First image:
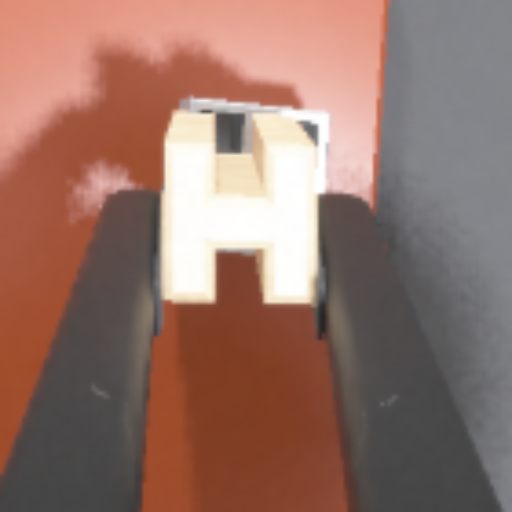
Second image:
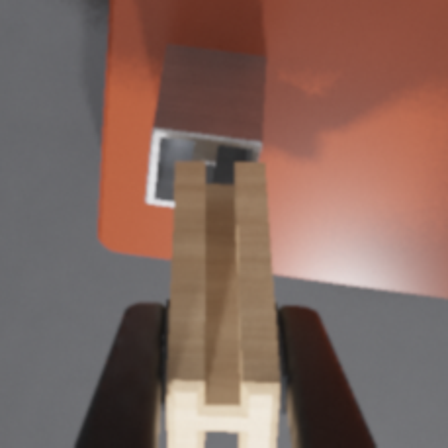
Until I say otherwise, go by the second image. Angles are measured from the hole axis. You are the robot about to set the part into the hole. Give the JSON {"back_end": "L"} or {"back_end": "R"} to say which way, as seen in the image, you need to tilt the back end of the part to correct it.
{"back_end": "L"}
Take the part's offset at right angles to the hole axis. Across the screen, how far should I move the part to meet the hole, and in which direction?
3 mm to the left
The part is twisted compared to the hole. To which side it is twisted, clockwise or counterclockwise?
Counterclockwise
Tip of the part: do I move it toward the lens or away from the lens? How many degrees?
Toward the lens, 4°
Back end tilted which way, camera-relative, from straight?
Toward the camera.
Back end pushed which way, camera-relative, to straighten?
Away from the camera.
